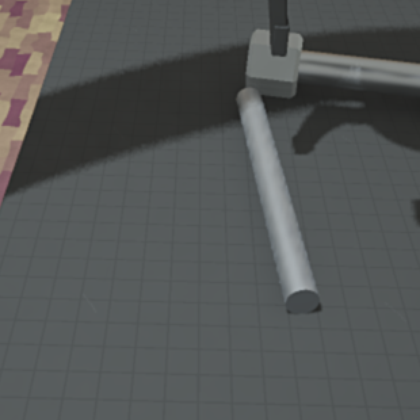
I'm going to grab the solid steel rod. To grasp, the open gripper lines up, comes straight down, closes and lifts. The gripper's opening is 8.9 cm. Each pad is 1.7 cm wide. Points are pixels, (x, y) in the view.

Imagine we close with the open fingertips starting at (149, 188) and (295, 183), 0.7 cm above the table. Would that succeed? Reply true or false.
true
